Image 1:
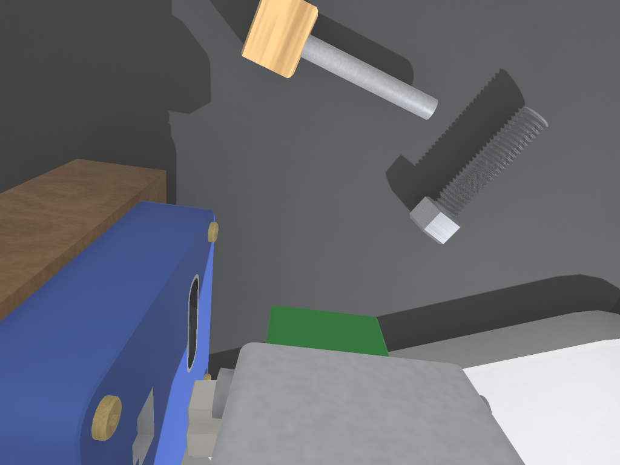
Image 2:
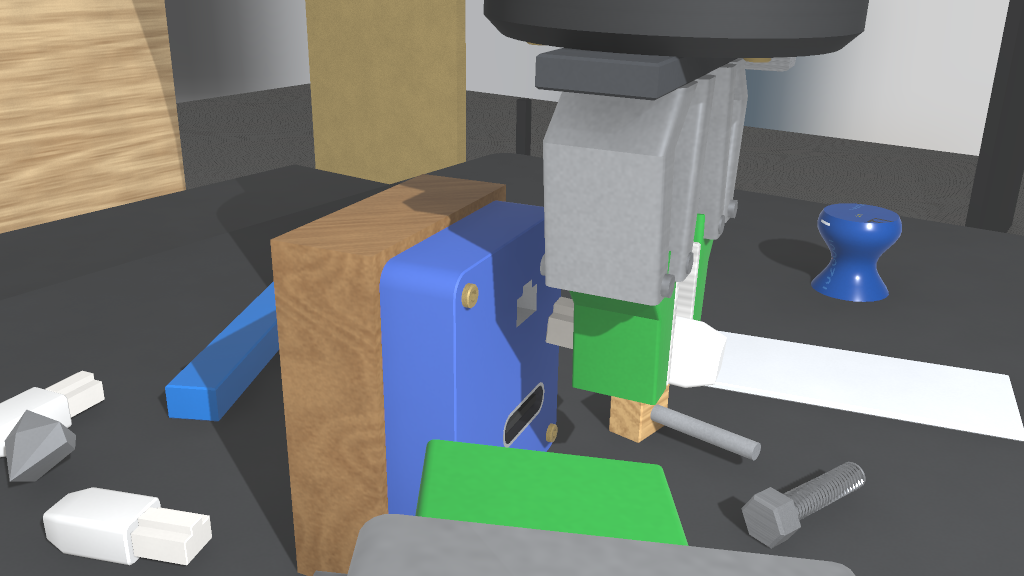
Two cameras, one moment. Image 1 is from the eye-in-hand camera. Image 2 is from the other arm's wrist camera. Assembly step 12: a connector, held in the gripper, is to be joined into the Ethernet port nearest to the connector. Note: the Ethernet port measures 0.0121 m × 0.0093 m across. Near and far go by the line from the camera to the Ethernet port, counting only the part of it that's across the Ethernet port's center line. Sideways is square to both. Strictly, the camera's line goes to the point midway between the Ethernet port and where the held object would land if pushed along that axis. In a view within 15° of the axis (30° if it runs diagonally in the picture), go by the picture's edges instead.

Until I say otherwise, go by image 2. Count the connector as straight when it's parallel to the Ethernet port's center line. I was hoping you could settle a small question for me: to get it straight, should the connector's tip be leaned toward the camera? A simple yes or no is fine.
No

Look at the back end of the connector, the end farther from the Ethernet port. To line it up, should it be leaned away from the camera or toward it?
Toward it

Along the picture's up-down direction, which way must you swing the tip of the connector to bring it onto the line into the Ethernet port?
Downward

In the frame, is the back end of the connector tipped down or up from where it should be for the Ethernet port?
down

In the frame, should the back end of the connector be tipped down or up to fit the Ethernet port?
up

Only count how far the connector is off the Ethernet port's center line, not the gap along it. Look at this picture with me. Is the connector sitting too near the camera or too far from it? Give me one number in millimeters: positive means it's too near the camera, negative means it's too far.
-1.3 mm

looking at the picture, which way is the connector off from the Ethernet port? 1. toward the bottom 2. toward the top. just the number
1

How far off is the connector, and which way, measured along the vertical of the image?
2.5 mm toward the bottom
